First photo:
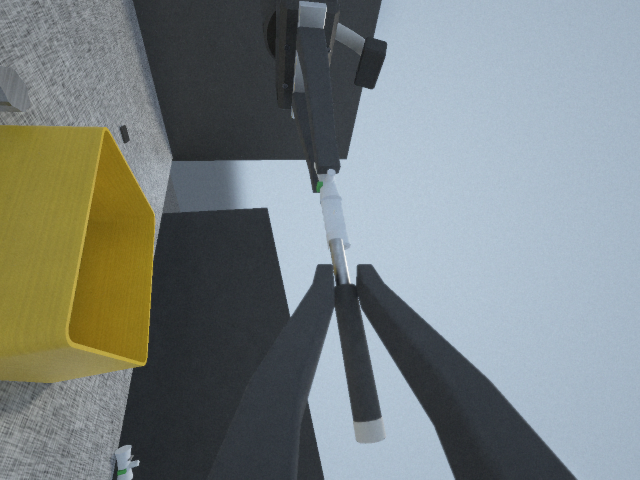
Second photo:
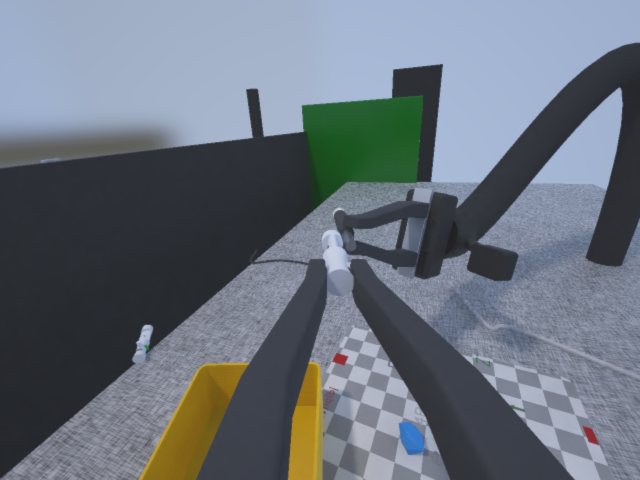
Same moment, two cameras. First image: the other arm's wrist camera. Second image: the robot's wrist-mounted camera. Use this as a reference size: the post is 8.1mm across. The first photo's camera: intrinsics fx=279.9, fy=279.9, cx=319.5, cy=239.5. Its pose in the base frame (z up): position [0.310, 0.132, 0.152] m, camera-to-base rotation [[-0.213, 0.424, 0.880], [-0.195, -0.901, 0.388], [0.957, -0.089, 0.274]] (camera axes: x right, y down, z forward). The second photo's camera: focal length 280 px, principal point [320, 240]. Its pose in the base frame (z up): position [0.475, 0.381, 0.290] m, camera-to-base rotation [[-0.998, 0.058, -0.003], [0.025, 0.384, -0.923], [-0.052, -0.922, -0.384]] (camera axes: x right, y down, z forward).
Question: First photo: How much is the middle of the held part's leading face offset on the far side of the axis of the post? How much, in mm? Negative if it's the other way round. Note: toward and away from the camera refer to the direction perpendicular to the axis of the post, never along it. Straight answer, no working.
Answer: 15.6

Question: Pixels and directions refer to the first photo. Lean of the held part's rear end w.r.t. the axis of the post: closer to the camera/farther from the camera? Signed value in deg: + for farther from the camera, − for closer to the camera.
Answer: 0

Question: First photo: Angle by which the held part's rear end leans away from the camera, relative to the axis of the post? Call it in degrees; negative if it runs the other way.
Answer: 0
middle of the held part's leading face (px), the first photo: [339, 247]
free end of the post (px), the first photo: [335, 240]
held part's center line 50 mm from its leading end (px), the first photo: [327, 182]
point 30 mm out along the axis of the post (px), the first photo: [327, 197]
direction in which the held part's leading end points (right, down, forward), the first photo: [0.14, 0.90, -0.40]
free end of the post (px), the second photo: [350, 246]
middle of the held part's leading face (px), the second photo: [331, 239]
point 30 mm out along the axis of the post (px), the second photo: [356, 262]
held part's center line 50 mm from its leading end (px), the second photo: [337, 268]
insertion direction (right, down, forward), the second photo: [-0.02, -0.33, 0.94]
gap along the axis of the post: 1.5 mm
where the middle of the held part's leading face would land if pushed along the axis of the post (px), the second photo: [331, 238]
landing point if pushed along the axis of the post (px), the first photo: [339, 249]
